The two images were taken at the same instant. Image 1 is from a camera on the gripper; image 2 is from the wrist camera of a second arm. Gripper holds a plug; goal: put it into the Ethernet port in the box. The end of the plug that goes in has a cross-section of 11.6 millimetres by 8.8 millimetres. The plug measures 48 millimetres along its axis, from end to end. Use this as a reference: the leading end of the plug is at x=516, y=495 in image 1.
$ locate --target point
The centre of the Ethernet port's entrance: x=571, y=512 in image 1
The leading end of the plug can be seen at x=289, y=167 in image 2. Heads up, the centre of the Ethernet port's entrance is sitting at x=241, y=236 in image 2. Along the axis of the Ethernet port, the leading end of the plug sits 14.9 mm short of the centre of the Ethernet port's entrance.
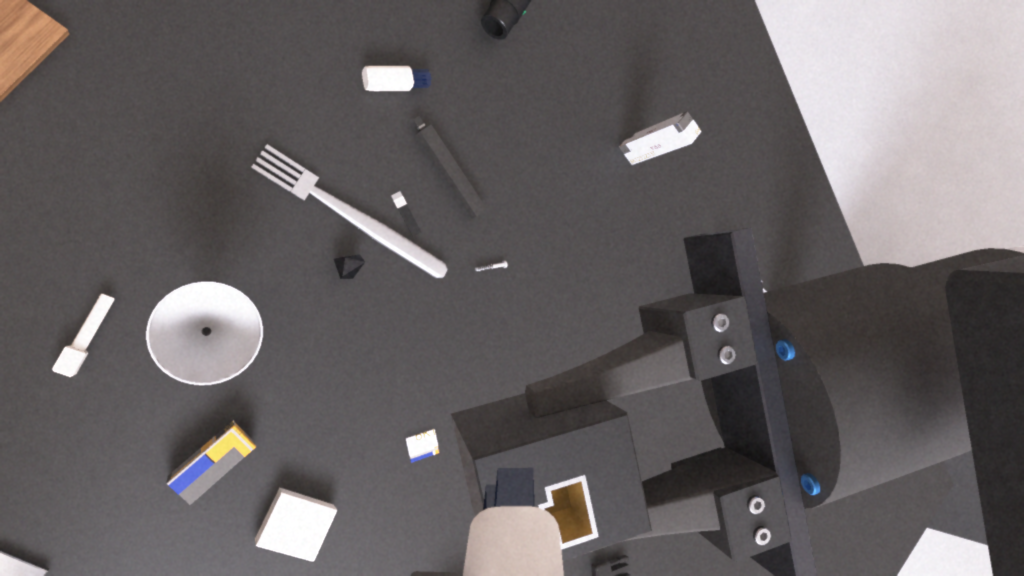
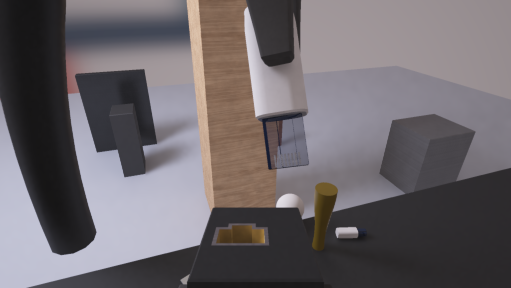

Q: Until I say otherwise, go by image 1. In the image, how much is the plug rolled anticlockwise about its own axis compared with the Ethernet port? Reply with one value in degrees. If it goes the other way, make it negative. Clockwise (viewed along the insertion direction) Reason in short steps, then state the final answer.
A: Across its tip, its midline runs from x=492, y=495 to x=539, y=495
Matched to the Ethernet port, that would run from x=492, y=499 to x=539, y=491
So it's rolled about 10° clockwise
So: -10

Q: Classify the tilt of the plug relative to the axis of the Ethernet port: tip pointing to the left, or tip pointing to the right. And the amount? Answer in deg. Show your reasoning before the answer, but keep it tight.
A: Tip at x=516, y=495
10 mm back along its center line: x=515, y=528
If it were straight, that would be at x=529, y=517
The difference has a component of 13.4 px to the left
At about 5.78 px/mm, that's 13.4 / 5.78 = 2.3 mm
Its back end leans asin(2.3 / 10) = 13° that way, so its tip points to the right
So: 13° right

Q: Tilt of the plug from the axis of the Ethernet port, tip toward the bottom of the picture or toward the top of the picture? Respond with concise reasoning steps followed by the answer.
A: Tip at x=516, y=495
10 mm back along its center line: x=515, y=528
If it were straight, that would be at x=529, y=517
The difference has a component of 10.6 px toward the bottom of the picture
At about 5.86 px/mm, that's 10.6 / 5.86 = 1.8 mm
Its back end leans asin(1.8 / 10) = 10° that way, so its tip points toward the top of the picture
So: Up

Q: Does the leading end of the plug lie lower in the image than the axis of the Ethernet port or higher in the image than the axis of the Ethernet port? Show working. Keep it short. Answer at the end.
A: Tip at x=516, y=495, Ethernet port at x=571, y=512
Gap along the axis ≈ 14.9 mm
Pushed straight in, it lands at x=500, y=469
Its miss has a component of 49.0 px toward the top of the picture
Scale that way ≈ 4.63 px/mm
Offset = 49.0 / 4.63 = 10.6 mm
So: Higher

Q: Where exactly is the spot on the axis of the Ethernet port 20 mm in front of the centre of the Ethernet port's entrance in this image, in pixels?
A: x=606, y=556

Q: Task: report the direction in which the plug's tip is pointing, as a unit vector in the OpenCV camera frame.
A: [0.02, -0.20, 0.98]

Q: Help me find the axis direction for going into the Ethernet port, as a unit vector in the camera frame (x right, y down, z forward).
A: [-0.22, -0.02, 0.98]

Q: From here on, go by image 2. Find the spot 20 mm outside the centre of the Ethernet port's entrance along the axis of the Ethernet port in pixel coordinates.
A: x=240, y=162

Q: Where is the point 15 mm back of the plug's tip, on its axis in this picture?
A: x=282, y=117

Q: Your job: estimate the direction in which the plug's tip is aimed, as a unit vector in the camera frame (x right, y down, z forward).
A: [0.13, 0.99, -0.07]

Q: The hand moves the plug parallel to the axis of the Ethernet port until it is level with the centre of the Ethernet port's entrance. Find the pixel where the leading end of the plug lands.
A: x=288, y=214

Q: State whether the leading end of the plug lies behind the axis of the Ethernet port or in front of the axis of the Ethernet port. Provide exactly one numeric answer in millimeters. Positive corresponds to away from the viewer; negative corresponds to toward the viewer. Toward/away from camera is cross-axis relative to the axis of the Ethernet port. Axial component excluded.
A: 13.7

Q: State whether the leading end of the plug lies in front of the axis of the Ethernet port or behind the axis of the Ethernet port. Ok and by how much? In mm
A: 13.7 mm behind

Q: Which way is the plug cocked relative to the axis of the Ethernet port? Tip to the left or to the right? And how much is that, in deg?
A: 8° right

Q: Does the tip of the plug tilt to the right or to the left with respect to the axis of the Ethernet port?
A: Right
